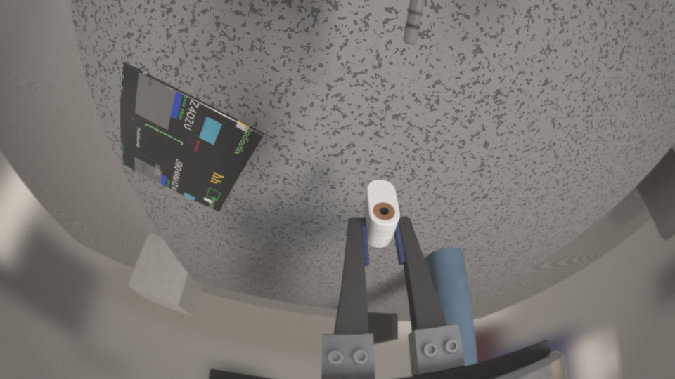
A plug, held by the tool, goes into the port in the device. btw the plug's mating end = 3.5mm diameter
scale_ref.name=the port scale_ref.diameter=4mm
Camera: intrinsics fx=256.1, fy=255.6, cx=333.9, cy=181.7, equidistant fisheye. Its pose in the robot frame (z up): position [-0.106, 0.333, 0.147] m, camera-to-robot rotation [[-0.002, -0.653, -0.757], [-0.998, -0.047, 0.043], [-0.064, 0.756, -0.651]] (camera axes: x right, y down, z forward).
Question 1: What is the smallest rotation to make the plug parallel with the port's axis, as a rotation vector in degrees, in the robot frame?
[0, -6, 5]
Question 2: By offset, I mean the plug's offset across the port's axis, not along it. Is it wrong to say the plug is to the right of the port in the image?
Yes
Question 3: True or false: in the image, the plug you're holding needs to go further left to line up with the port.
False
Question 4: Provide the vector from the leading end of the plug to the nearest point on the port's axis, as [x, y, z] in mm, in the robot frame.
[0.1, -1.7, 1.7]
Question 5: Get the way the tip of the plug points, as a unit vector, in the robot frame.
[-0.99, 0.08, 0.14]
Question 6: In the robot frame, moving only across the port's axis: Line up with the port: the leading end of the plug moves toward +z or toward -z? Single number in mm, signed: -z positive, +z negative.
-1.7
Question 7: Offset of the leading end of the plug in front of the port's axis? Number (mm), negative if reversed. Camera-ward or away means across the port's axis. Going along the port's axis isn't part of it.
-1.2
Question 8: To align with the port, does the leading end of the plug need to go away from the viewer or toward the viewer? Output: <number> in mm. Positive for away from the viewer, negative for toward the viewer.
-1.2
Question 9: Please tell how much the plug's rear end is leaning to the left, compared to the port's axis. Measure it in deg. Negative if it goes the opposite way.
-3
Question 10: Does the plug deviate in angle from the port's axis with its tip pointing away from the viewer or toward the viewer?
Toward
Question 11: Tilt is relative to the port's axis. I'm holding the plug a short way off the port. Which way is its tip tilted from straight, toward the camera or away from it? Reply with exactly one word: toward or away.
toward
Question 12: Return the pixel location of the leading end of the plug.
(409, 43)
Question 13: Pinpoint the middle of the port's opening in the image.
(384, 211)
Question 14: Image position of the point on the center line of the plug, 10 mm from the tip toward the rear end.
(416, 5)
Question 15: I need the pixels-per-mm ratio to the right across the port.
2.5
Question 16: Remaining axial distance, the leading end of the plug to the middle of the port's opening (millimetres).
65.3 mm
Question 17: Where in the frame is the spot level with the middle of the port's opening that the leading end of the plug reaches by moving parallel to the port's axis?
(379, 207)
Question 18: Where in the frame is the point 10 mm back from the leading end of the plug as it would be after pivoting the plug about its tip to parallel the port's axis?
(414, 5)
